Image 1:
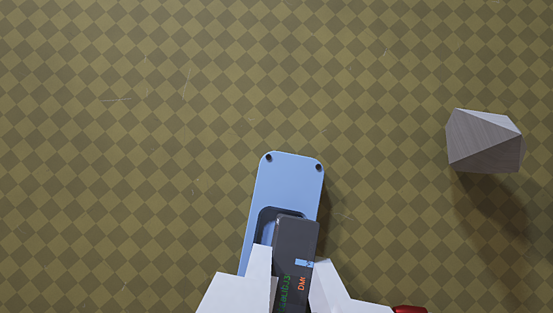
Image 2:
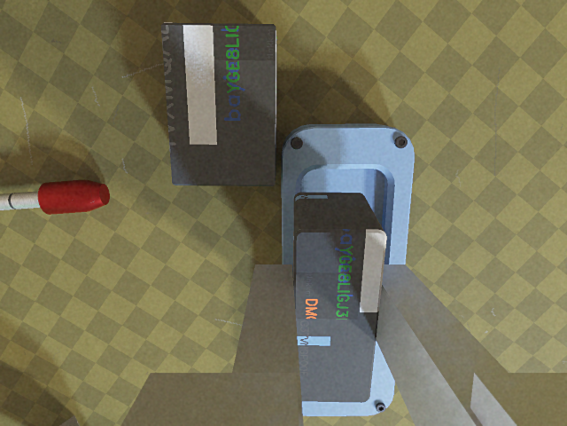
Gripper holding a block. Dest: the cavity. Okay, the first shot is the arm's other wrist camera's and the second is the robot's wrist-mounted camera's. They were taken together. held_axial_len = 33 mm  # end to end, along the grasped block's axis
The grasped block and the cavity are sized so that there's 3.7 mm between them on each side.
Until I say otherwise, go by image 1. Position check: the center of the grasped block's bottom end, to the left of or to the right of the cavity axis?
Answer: Right

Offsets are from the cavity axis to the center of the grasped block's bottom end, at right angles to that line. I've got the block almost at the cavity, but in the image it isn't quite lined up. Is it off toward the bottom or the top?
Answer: top

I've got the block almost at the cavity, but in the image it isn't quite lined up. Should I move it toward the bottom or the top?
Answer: bottom

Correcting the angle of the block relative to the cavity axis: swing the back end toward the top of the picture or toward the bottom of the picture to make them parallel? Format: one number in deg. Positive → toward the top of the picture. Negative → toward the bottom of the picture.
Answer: -4

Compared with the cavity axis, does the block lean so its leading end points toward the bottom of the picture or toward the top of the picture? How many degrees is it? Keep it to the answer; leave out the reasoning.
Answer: Down, 4°
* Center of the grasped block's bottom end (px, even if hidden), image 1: (286, 260)
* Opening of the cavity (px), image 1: (275, 259)
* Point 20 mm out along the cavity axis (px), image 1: (276, 268)
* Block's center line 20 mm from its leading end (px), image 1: (289, 266)
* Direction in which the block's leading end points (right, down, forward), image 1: [-0.06, 0.16, 0.99]
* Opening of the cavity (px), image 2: (342, 257)
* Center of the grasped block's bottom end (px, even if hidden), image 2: (326, 268)
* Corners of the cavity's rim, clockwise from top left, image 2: (300, 170), (390, 169), (378, 333), (300, 334)
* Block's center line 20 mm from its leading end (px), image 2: (331, 299)
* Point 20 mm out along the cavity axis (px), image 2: (351, 281)
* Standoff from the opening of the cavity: 0.5 cm
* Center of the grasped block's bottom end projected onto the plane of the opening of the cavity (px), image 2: (324, 263)
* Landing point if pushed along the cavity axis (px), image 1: (285, 258)

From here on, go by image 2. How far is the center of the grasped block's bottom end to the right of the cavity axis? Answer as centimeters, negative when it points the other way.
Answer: -0.7
